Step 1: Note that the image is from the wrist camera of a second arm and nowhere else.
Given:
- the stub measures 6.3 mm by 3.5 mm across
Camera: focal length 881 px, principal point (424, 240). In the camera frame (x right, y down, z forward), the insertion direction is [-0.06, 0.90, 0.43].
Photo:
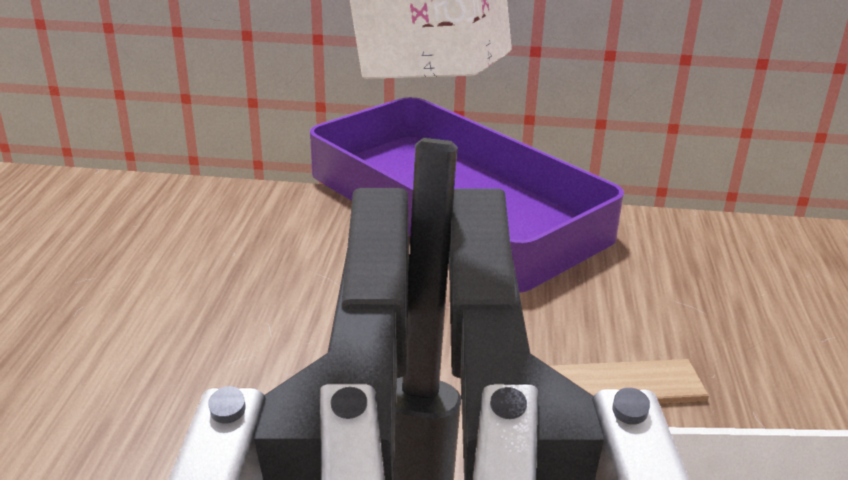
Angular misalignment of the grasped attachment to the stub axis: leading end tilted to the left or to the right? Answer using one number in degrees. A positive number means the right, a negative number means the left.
11
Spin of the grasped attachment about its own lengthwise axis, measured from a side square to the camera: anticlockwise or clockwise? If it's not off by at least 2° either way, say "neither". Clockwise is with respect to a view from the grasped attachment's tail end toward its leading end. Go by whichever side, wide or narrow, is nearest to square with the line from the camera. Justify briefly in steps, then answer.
Across its leading end, its midline runs from (383, 66) to (496, 62)
Square to the camera, that would run from (376, 72) to (499, 56)
So it's rolled about 26° clockwise
So: clockwise
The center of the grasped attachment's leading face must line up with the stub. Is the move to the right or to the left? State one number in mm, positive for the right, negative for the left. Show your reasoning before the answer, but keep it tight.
Leading end at (438, 64), stub at (436, 141)
Gap along the axis ≈ 12.5 mm
Pushed straight on, it lands at (432, 148)
Its miss has a component of 3.5 px to the left
Scale that way ≈ 6.71 px/mm
Offset = 3.5 / 6.71 = 0.5 mm
So: 0.5
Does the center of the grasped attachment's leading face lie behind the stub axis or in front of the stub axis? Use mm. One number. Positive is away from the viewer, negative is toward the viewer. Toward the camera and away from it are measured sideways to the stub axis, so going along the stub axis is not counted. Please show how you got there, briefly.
Leading end at (438, 64), stub at (436, 141)
Gap along the axis ≈ 12.5 mm
Pushed straight on, it lands at (432, 148)
Its miss has a component of 7.4 px toward the viewer
Scale that way ≈ 2.2 px/mm
Offset = 7.4 / 2.2 = 3.4 mm
So: -3.4
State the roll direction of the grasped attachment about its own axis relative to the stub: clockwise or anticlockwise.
clockwise
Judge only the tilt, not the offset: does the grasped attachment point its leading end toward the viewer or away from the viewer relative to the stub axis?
toward
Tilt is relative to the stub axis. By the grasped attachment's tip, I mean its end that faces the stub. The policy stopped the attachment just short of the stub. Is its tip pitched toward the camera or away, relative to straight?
Its tip is pitched toward the camera.
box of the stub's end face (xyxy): [421, 138, 451, 144]
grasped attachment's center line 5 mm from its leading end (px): (433, 29)
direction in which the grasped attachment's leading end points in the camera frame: [0.13, 0.91, 0.39]
